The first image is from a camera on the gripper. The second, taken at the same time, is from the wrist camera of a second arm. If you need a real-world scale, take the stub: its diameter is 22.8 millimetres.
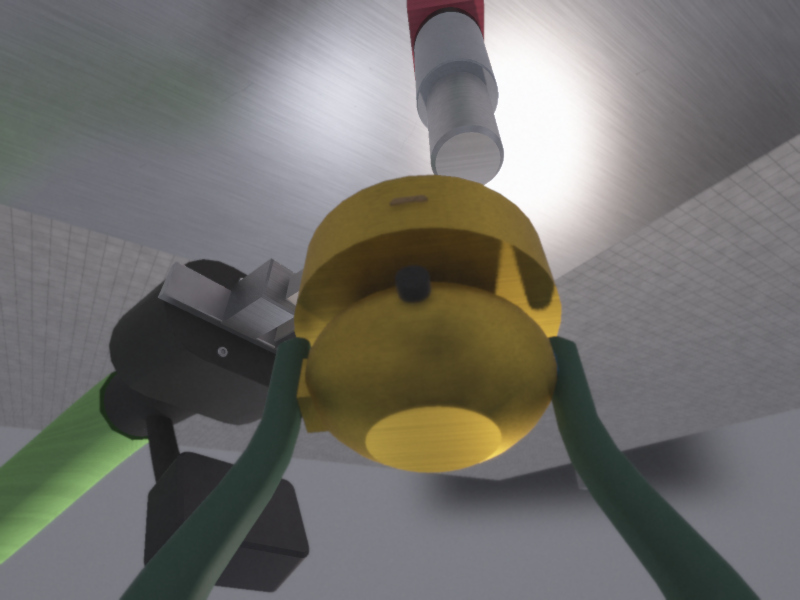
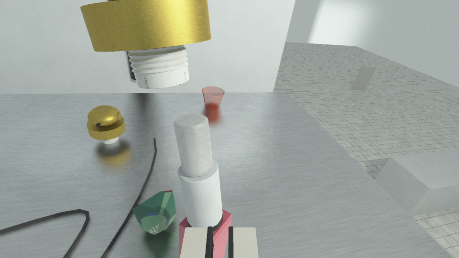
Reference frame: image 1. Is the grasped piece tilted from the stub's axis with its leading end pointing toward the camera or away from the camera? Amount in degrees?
Away, 2°

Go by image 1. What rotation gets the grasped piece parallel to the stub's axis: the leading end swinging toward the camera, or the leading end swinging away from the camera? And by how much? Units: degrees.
Toward, 2°

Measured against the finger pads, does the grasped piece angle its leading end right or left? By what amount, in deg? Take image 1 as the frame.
Left, 1°

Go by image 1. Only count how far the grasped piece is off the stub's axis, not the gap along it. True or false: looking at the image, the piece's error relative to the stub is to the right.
False

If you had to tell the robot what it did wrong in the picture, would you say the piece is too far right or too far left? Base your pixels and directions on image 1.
I'd say it's too far left.

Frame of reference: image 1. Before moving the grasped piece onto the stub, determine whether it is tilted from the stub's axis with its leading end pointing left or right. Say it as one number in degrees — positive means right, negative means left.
-1

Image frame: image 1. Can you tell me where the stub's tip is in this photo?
(467, 162)

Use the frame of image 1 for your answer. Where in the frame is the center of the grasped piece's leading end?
(420, 228)

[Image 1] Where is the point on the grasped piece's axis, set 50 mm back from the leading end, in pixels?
(429, 384)

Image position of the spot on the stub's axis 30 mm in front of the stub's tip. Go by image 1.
(478, 223)

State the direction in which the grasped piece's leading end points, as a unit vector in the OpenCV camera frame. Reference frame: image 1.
[-0.01, -0.71, 0.70]

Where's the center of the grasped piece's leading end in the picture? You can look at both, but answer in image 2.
(164, 81)

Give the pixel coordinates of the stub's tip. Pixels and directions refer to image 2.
(190, 119)

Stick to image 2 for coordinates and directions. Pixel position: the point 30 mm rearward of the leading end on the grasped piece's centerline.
(151, 21)

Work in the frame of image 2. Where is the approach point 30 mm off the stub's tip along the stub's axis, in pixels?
(183, 74)

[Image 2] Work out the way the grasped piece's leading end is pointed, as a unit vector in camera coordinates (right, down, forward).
[0.08, 0.89, 0.44]

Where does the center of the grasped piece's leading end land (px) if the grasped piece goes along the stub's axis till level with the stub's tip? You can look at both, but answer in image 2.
(173, 129)

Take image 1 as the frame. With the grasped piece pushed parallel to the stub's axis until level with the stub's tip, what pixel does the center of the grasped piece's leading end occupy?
(418, 168)

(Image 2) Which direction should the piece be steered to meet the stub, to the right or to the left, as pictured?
It should be steered to the right.

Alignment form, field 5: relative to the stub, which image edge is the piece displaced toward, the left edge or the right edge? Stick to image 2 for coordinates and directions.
Left edge

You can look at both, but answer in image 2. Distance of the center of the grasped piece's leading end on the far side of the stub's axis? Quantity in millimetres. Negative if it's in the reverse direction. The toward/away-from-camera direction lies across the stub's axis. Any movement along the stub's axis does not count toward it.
-10.1

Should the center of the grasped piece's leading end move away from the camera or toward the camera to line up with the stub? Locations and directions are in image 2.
Away
